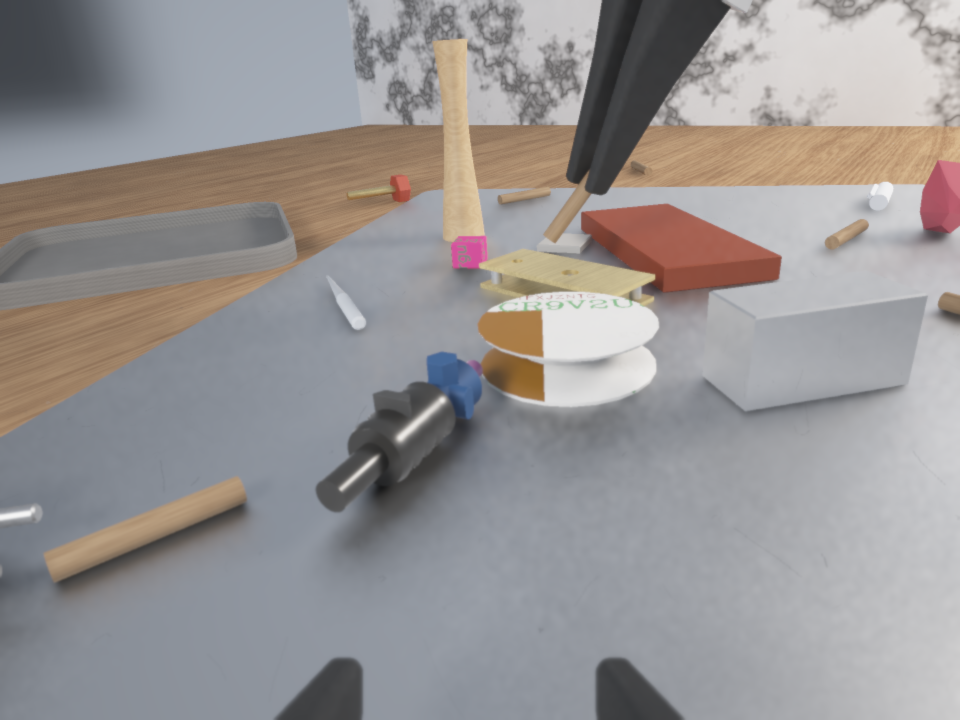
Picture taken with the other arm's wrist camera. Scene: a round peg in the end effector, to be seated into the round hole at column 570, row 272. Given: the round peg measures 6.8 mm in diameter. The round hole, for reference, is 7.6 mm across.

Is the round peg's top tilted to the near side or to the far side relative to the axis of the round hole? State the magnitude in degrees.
9° to the far side
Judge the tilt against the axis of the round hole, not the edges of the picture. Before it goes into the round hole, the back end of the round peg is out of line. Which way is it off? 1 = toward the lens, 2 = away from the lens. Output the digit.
2
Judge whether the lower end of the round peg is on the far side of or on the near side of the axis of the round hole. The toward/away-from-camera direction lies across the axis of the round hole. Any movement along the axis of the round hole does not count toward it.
far side
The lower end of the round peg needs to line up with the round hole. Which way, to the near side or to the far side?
near side
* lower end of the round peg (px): (549, 239)
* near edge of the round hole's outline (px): (570, 275)
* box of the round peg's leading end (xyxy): [542, 234, 555, 243]
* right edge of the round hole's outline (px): (579, 272)
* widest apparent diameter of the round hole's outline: 18 px
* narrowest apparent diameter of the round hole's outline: 5 px
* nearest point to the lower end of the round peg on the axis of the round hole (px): (569, 245)
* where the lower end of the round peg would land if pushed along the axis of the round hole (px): (549, 265)
